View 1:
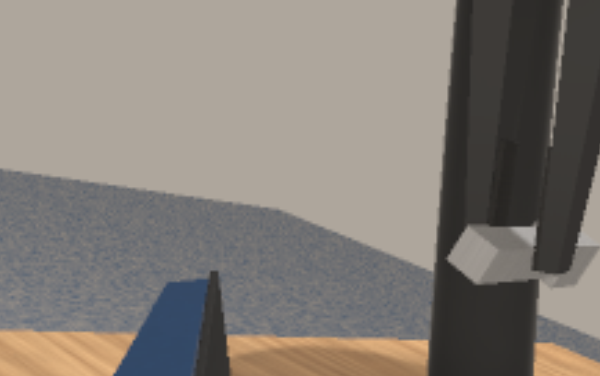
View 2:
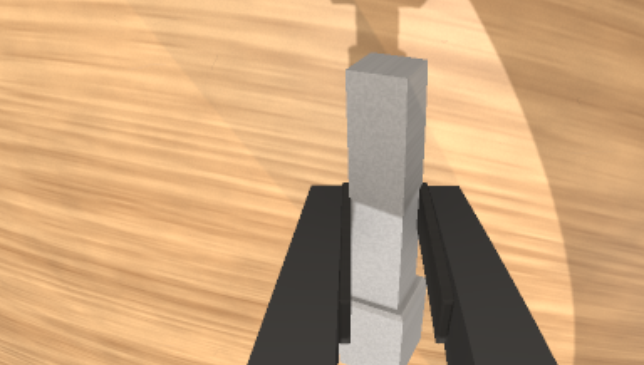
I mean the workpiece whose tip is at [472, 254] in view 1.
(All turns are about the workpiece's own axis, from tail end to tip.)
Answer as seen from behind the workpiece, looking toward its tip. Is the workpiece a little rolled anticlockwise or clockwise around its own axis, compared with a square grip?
Anticlockwise
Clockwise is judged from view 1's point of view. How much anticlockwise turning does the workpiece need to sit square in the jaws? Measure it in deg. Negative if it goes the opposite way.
25
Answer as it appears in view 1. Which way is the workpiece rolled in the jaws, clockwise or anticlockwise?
Clockwise
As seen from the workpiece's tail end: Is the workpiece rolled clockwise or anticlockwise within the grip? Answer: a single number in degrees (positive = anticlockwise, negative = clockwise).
25
